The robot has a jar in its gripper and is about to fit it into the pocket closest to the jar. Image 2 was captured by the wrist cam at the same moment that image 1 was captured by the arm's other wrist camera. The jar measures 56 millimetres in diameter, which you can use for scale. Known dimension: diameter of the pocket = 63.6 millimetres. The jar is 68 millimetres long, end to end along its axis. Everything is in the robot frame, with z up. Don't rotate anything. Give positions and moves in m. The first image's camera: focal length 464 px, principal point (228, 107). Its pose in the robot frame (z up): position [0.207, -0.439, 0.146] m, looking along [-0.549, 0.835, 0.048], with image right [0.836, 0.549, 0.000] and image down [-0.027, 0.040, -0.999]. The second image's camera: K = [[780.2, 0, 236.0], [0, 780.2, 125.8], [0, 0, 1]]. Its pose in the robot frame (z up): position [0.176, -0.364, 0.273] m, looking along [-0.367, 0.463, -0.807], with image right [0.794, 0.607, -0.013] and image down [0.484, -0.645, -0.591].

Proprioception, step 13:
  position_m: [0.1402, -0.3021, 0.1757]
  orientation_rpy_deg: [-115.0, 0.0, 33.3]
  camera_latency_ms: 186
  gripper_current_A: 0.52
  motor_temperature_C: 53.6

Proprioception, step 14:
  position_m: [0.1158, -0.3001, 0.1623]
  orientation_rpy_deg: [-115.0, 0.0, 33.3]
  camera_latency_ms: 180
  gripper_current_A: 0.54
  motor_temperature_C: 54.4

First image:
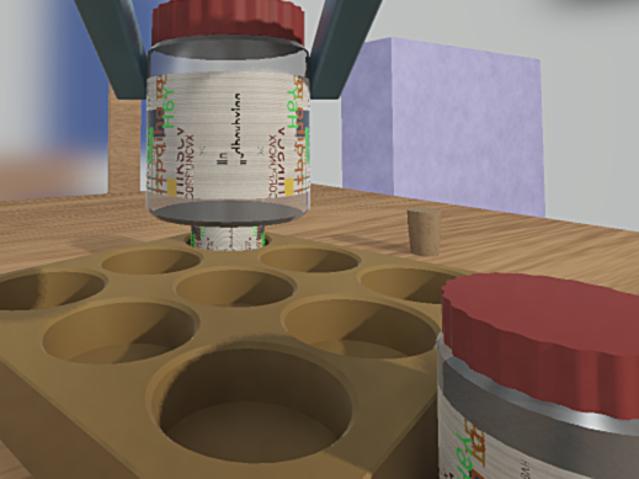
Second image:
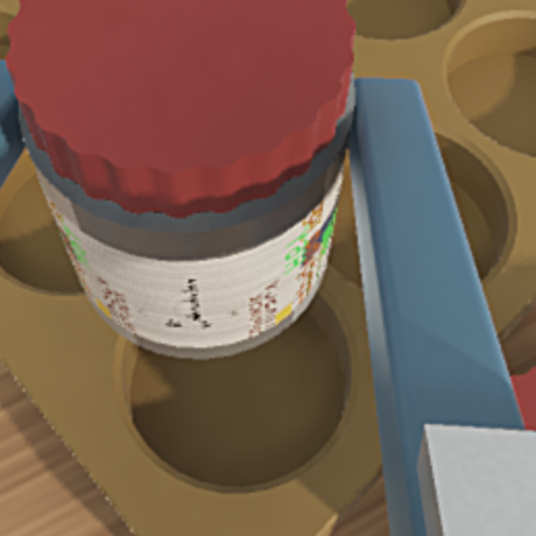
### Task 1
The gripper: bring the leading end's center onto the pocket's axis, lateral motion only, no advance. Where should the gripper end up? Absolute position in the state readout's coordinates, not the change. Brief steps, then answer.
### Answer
Now at [0.1158, -0.3001, 0.1623]
Move by [0.0102, -0.0022, 0.0000]
x: 0.1158 + 0.0102 = 0.1260
y: -0.3001 - 0.0022 = -0.3023
z: 0.1623 + 0.0000 = 0.1623
Answer: [0.1260, -0.3023, 0.1623]
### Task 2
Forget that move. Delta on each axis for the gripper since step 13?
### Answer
[-0.0244, 0.0020, -0.0134]
